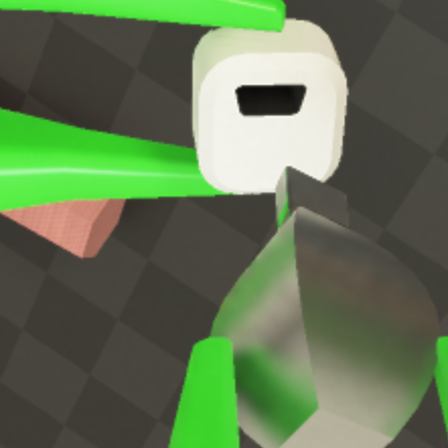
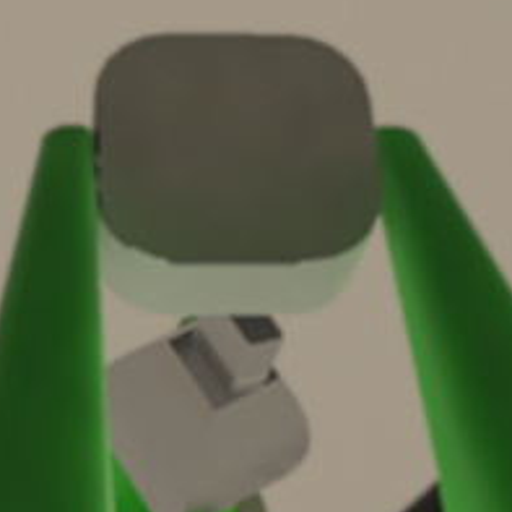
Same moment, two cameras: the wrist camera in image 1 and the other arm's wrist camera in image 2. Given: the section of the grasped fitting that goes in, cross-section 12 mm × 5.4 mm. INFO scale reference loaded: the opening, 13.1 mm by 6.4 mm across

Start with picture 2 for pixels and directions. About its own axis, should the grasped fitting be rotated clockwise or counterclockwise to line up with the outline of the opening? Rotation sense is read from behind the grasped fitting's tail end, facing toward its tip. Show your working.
Across its tip, its midline runs from [221, 275] to [269, 343]
Matched to the opening, that would run from [241, 271] to [248, 347]
So it's rolled about 30° clockwise
Answer: counterclockwise

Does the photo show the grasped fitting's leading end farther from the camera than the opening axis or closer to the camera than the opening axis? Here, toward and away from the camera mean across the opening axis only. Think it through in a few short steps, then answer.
Picture 2: tip at [245, 309], opening at [279, 219]
Picture 1: tip at [308, 189], opening at [270, 100]
Let g be the gap along the axis, d the offset away from picture 2's camera, and s the offset to the right in picture 2
s ≈ -0.8 mm
In picture 2 it looks 12.5 mm out along the axis: 0.48 g - 0.88 d = 12.5
In picture 1 it looks 1.9 mm across the axis (right is positive): 1.0 d - 0.05 s = 1.9
Solving: g = 29.5 mm, d = 1.9 mm
Answer: farther

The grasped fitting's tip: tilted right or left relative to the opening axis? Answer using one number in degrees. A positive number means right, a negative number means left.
3

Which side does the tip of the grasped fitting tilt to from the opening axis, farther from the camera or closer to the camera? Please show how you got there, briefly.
Tip at [245, 309]
50 mm back along its center line: [178, 467]
If it were straight, that would be at [206, 437]
The difference has a component of 38.1 px closer to the camera
At about 6.14 px/mm, that's 38.1 / 6.14 = 6.2 mm
Its tail end leans asin(6.2 / 50) = 7° that way, so its tip points farther from the camera
Answer: farther
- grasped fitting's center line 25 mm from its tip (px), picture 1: [318, 294]
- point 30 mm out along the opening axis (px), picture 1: [296, 190]
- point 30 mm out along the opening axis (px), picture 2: [246, 324]
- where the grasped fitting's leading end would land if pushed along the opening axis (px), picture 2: [276, 203]
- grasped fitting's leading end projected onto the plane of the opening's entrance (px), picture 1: [281, 100]
